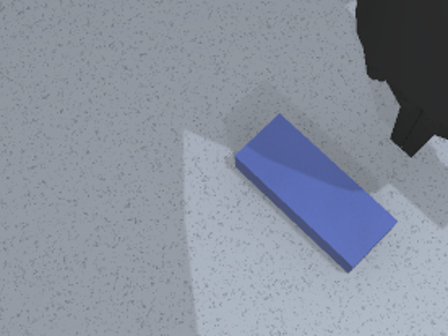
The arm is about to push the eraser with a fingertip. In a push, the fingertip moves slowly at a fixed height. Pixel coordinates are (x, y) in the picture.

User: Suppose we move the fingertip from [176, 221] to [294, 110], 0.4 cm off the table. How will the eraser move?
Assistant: It slides, and turns clockwise by about 50° (seen from above).
